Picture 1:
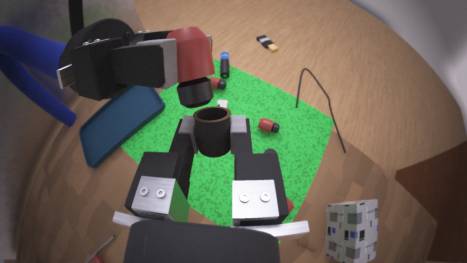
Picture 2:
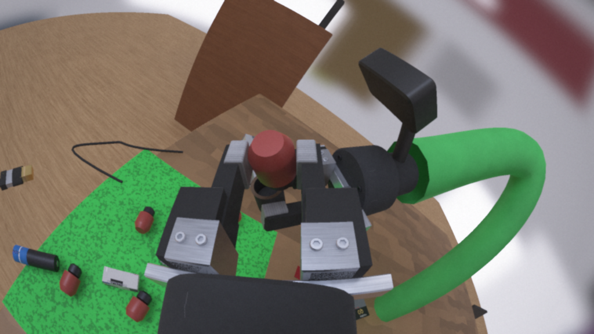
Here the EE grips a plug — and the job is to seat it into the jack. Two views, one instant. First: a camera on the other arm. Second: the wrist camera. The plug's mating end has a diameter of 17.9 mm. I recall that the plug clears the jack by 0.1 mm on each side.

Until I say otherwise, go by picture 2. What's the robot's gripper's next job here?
Tilt the plug's tail end 5.9° right and 9.3° away from the camera, pivoting on its tip. Shift the plug 9.5 mm left and 4.8 mm away from the camera. Then push it straight in.
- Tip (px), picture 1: [198, 104]
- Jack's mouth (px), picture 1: [212, 113]
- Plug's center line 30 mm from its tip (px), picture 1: [186, 47]
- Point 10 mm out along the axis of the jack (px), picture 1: [210, 97]
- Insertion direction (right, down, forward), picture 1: [0.01, 0.86, 0.51]
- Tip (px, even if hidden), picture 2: [280, 179]
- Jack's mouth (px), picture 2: [266, 185]
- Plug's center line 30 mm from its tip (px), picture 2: [271, 152]
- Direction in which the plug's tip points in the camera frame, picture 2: [0.10, 0.49, 0.87]
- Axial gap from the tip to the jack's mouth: 9.4 mm
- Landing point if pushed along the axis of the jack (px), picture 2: [282, 187]
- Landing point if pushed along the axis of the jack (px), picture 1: [199, 120]
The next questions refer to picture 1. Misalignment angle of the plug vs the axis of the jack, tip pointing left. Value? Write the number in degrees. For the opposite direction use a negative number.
-7.2
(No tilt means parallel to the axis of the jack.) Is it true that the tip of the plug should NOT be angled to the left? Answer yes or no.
no
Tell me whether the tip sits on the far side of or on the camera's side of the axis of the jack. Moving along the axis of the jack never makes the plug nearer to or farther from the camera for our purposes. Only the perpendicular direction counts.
Camera's side
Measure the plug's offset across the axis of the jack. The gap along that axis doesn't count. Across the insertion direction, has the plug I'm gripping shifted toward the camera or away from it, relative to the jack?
It has shifted toward the camera.
